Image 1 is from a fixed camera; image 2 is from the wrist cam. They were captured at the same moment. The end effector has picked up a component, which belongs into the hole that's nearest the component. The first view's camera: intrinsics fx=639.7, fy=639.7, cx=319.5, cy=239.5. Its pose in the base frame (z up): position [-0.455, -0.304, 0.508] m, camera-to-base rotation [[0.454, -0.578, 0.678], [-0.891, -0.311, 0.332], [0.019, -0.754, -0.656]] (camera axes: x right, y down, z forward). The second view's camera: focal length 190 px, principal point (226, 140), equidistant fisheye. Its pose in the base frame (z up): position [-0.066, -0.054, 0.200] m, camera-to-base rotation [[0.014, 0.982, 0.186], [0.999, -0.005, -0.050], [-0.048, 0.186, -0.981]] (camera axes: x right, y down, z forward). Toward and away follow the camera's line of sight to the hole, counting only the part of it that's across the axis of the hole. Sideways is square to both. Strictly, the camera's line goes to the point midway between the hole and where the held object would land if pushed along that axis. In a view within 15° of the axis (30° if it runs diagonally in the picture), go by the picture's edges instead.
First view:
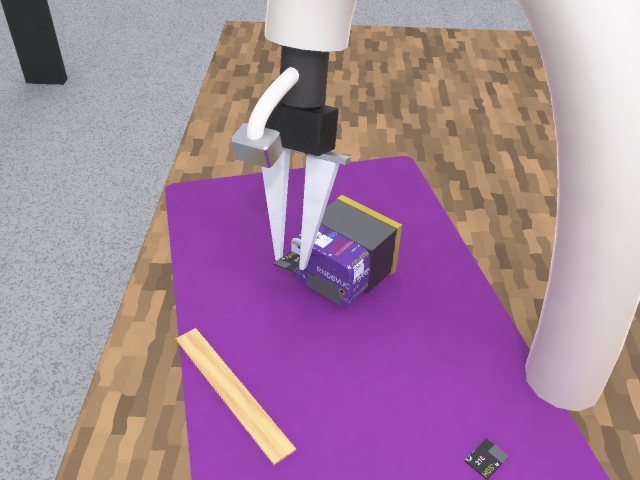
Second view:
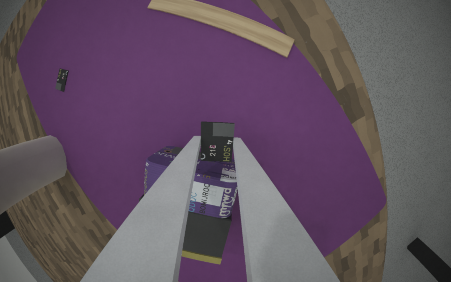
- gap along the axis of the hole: 10.0 mm

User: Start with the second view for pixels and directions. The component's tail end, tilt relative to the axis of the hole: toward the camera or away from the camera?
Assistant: toward
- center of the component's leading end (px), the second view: (216, 160)

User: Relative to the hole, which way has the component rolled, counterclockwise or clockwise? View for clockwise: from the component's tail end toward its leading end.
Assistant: counterclockwise
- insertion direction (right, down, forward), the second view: [-0.20, 0.96, 0.19]
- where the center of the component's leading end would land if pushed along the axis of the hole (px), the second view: (213, 172)
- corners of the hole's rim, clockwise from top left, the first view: (297, 245), (315, 255), (315, 257), (297, 247)
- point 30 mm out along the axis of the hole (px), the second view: (220, 136)
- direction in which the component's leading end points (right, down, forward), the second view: [-0.06, 0.90, 0.44]
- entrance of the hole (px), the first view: (306, 251)
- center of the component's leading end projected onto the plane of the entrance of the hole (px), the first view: (306, 251)

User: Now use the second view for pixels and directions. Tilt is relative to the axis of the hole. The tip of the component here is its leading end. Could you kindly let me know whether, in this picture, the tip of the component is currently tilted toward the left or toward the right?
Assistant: The tip is tilted toward the right.
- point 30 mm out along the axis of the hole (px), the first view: (287, 266)
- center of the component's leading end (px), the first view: (299, 256)
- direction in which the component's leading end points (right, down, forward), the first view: [0.51, -0.33, 0.79]
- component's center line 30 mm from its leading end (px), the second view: (217, 125)

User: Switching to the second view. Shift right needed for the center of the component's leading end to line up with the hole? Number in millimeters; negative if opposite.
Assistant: -0.3

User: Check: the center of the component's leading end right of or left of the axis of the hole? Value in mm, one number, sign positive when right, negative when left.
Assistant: 0.3
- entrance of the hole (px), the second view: (213, 172)
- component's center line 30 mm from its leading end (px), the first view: (284, 266)
